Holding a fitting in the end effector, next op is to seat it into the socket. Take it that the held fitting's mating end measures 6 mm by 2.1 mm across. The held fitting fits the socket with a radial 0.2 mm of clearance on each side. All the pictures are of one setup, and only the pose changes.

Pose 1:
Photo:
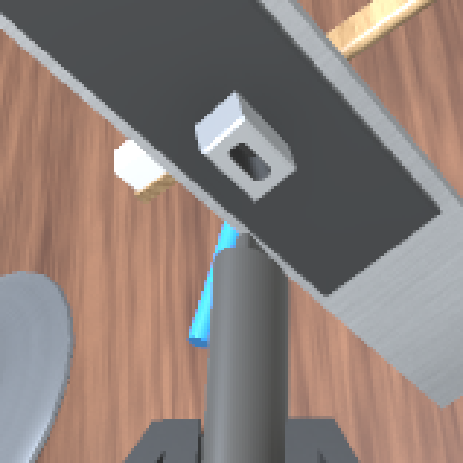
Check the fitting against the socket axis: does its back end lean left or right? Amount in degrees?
Left, 13°
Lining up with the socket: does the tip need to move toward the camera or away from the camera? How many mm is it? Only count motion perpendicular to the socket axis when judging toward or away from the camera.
Toward, 3.6 mm
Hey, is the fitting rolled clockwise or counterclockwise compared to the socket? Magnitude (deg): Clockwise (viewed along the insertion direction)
Clockwise, 8°
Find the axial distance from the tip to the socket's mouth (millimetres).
11.9 mm

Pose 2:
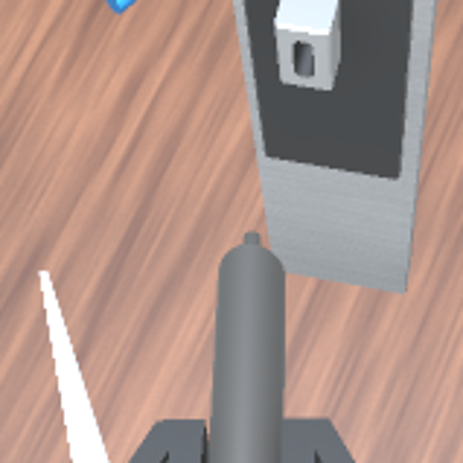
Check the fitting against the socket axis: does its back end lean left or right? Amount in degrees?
Right, 10°
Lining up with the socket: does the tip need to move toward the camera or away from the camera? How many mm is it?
Toward, 2.0 mm
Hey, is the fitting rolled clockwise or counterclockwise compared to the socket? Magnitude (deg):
0°
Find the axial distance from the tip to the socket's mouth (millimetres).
27.5 mm

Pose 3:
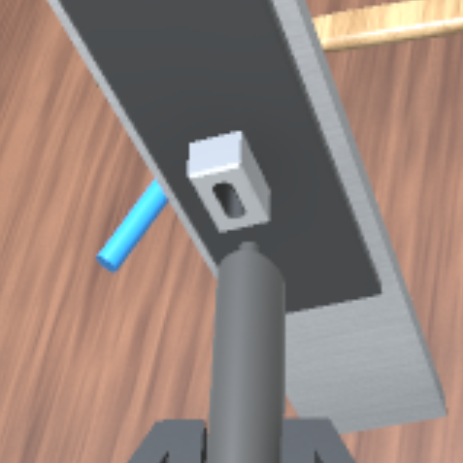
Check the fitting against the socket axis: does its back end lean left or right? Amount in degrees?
0°
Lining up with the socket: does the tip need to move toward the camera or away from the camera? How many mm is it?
Toward, 0.3 mm
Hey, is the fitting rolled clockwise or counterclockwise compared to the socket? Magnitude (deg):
Clockwise, 7°
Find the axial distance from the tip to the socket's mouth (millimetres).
9.2 mm

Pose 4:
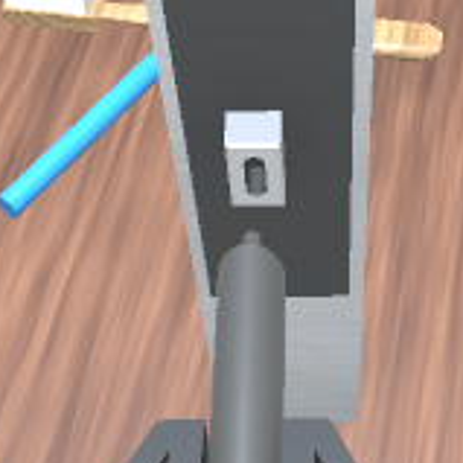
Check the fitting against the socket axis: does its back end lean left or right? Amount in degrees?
0°
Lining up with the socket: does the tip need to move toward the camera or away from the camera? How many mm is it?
0.0 mm
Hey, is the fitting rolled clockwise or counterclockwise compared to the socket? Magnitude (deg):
0°
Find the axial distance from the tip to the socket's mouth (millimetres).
12.2 mm
